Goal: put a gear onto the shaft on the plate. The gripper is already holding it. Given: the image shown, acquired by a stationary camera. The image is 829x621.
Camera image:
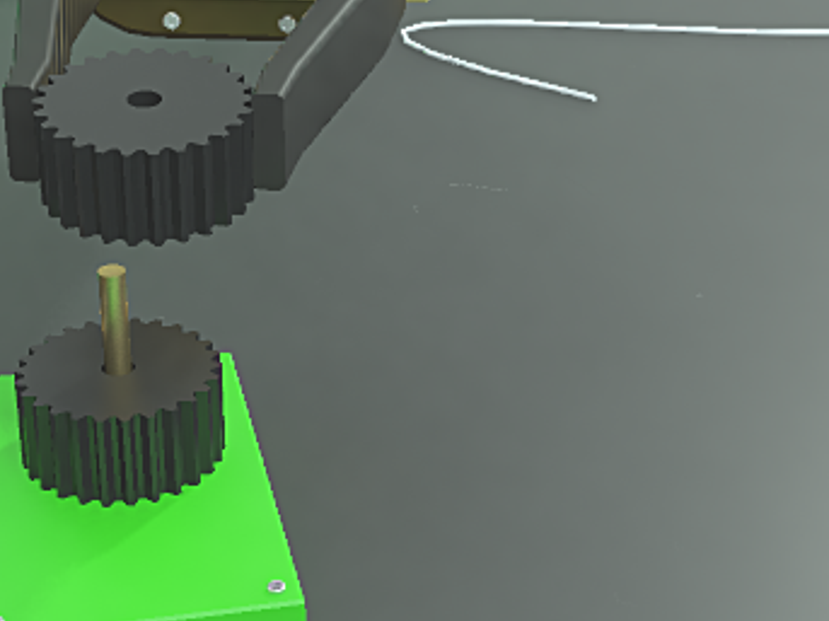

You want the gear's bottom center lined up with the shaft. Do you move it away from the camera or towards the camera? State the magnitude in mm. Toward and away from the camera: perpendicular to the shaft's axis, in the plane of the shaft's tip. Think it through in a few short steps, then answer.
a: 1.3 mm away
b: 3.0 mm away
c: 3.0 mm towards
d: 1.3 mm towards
Bottom at [149, 188], shaft at [111, 270]
Gap along the axis ≈ 19.6 mm
Pushed straight on, it lands at [153, 262]
Its miss has a component of 5.8 px away from the camera
Scale that way ≈ 1.92 px/mm
Offset = 5.8 / 1.92 = 3.0 mm
=> c

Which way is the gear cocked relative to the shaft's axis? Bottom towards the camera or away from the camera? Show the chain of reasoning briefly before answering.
If it were straight, the gear would be seen about 65° from end-on
It's seen about 59° from end-on
Its top leans 65 - 59 = 6° towards the camera, so its bottom points away from the camera
=> away

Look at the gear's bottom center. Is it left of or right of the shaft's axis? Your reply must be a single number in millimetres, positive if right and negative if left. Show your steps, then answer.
Bottom at [149, 188], shaft at [111, 270]
Gap along the axis ≈ 19.6 mm
Pushed straight on, it lands at [153, 262]
Its miss has a component of 42.4 px right
Scale that way ≈ 4.24 px/mm
Offset = 42.4 / 4.24 = 10.0 mm
=> 10.0
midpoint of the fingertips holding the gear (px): [144, 138]
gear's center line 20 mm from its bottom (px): [145, 113]
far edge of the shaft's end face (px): [111, 264]
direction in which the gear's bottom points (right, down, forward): [-0.02, 0.82, 0.57]
